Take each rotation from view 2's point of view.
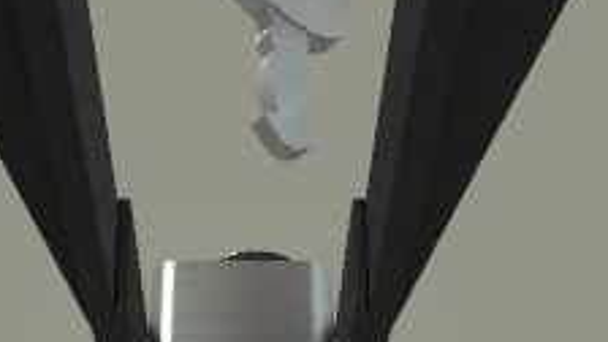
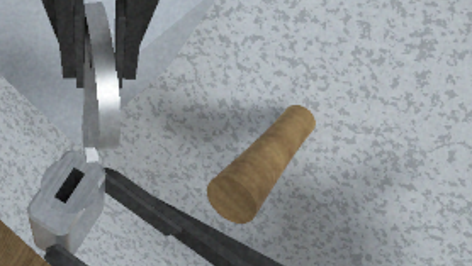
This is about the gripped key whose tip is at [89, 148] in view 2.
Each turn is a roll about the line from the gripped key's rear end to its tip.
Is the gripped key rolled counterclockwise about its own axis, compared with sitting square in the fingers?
yes
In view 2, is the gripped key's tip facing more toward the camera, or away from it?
away
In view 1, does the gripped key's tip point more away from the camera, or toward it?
toward
